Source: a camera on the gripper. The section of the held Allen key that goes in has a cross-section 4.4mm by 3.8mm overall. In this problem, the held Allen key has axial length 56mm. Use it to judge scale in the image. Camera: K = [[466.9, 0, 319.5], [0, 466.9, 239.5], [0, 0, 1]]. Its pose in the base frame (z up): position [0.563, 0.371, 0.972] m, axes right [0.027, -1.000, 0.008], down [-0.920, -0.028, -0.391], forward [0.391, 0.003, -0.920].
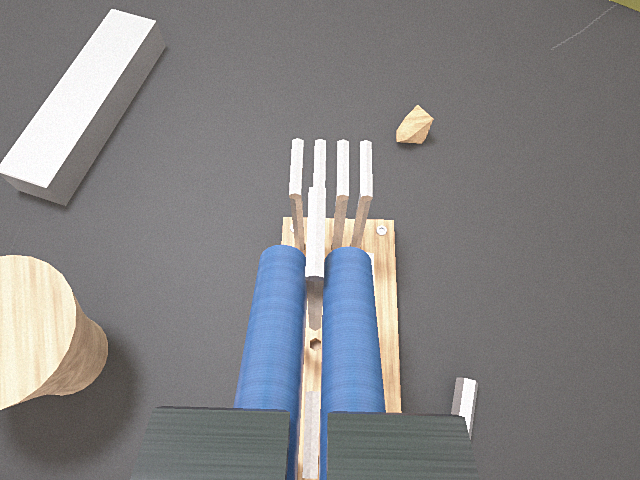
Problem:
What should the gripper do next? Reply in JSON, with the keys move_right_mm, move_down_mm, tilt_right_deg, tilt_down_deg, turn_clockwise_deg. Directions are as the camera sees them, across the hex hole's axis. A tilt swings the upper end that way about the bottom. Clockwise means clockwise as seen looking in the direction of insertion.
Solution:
{"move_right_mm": 0.0, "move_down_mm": -0.2, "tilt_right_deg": 0, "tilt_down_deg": 0, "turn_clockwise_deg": 0}
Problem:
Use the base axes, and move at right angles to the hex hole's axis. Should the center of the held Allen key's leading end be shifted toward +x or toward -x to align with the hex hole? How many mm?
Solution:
+x, 0.2 mm
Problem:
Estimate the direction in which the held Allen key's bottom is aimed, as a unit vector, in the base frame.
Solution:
[0.00, 0.00, -1.00]
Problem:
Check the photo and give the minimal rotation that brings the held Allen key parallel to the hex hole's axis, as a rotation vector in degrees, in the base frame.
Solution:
[0, 0, 0]
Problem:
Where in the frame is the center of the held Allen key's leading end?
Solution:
(315, 324)
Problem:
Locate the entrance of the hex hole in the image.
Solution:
(315, 344)
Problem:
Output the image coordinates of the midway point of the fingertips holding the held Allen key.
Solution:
(315, 280)
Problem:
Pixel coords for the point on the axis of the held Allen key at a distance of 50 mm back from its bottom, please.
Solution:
(314, 274)
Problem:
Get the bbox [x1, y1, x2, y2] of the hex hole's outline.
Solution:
[309, 338, 321, 350]
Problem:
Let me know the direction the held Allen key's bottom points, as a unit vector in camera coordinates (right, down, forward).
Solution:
[-0.01, 0.39, 0.92]
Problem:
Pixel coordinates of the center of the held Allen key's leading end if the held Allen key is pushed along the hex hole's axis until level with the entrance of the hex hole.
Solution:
(315, 344)
